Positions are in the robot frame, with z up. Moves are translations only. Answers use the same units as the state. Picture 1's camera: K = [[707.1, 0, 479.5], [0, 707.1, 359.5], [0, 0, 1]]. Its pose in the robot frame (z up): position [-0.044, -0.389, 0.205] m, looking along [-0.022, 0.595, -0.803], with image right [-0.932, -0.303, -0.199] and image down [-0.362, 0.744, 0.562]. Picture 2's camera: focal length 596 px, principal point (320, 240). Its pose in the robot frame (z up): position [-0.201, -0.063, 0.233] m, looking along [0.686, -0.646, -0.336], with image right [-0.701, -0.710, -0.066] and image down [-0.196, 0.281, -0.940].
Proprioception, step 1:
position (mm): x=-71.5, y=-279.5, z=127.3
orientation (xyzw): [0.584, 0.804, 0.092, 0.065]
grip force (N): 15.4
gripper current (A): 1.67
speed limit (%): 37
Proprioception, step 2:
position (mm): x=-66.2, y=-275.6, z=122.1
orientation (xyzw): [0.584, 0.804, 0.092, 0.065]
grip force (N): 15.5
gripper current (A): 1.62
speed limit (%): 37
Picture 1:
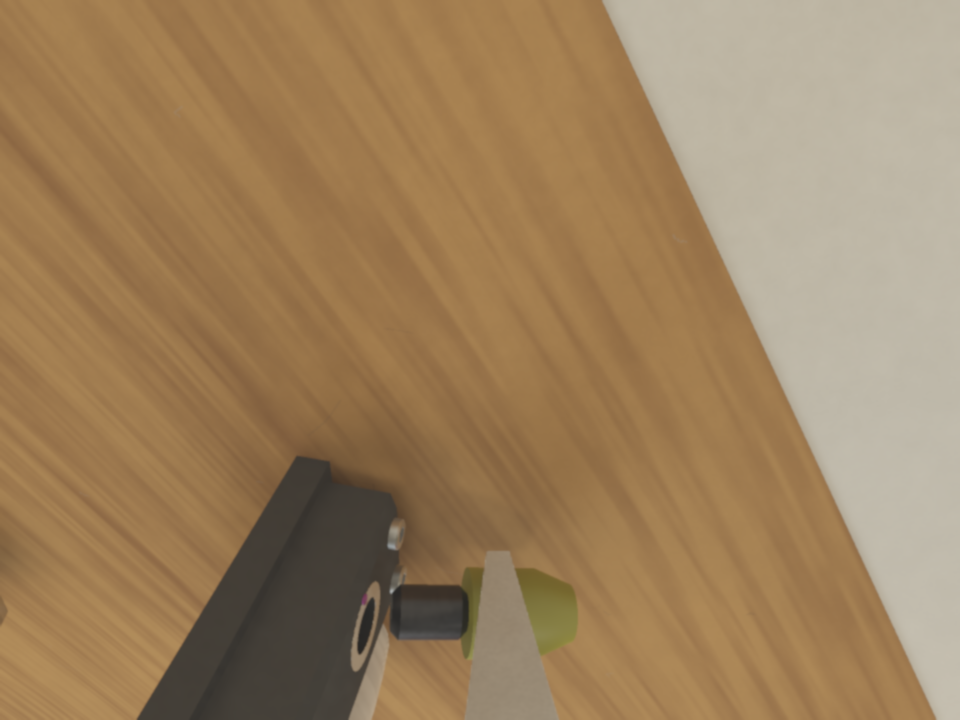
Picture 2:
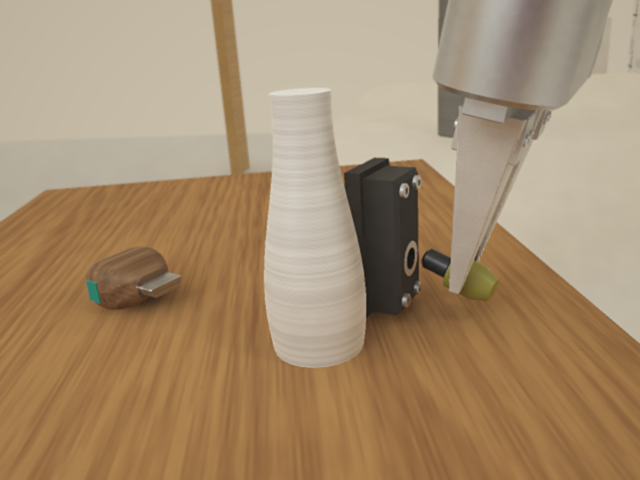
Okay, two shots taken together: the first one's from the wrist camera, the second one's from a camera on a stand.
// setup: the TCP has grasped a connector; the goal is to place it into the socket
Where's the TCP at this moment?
x=-66.2, y=-275.6, z=122.1
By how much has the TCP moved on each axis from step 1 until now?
x=5.3, y=3.9, z=-5.2
